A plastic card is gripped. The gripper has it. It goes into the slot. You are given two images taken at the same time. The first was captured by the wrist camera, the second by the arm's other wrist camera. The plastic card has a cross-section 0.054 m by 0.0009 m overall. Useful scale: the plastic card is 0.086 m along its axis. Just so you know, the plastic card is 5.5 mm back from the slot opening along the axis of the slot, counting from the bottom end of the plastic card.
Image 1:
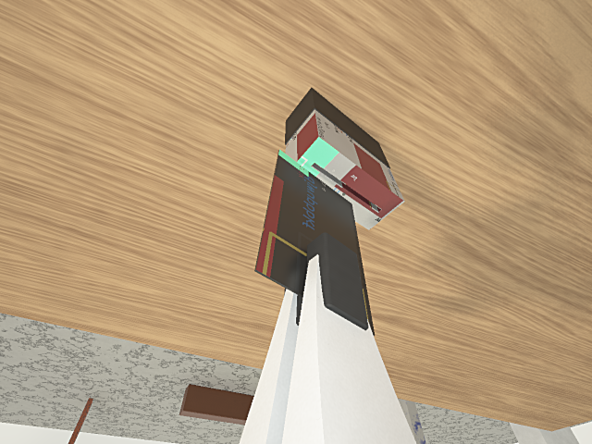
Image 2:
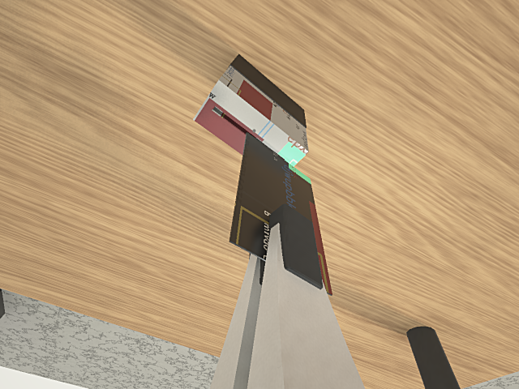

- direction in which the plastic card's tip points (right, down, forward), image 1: [0.04, -0.62, 0.78]
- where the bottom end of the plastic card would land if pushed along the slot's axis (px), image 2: (280, 153)
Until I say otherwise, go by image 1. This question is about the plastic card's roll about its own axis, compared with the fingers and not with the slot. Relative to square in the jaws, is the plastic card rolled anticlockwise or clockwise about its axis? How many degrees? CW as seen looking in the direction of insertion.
2° anticlockwise
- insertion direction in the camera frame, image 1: [-0.01, -0.66, 0.75]
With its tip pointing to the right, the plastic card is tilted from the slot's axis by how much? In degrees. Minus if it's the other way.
+2
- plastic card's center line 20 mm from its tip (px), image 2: (280, 175)
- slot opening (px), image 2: (250, 135)
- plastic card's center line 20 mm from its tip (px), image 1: (317, 198)
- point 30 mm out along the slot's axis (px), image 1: (356, 222)
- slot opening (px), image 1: (348, 189)
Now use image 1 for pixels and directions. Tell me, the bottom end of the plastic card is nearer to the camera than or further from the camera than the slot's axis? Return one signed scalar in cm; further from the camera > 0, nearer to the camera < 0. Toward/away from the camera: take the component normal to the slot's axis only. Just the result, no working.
-1.56
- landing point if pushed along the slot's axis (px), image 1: (316, 173)
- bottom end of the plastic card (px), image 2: (280, 157)
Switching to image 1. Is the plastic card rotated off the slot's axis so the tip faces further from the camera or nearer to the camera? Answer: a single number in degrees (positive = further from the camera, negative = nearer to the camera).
+3
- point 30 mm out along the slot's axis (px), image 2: (243, 158)
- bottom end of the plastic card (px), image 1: (317, 178)
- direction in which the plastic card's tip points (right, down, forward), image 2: [0.03, -0.63, 0.77]
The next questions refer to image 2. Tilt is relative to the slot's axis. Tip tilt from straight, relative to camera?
2° toward the camera.
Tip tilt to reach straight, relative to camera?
2° away from the camera.
